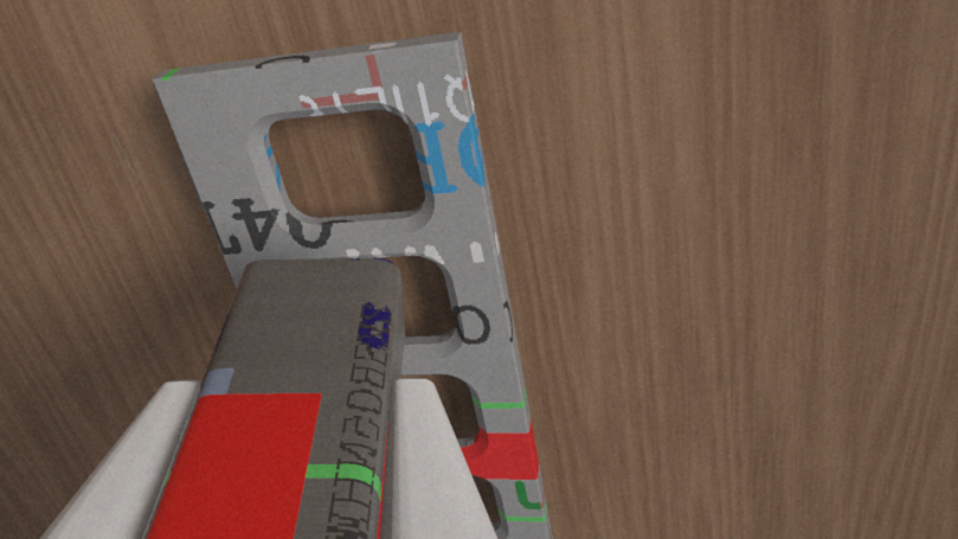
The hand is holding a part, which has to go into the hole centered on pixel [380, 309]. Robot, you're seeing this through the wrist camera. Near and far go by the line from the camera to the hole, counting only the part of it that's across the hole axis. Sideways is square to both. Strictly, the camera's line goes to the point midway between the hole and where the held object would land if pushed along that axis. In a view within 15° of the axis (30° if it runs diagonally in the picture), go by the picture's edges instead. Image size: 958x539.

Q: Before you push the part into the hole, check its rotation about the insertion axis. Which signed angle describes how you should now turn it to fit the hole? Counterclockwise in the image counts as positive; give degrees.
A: +10°
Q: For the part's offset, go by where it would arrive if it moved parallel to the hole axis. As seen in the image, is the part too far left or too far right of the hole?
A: Too far left
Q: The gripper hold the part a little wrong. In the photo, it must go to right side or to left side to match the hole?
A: Right side
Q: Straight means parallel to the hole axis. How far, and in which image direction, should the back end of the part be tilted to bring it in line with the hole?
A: 9° to the left
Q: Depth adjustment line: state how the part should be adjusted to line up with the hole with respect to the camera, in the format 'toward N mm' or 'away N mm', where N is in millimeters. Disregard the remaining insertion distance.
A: away 19.2 mm
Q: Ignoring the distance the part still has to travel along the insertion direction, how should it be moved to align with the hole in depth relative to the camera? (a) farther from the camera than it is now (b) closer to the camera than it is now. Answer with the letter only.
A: a
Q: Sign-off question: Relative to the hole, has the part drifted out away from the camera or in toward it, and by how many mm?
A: In toward the camera, 19.2 mm
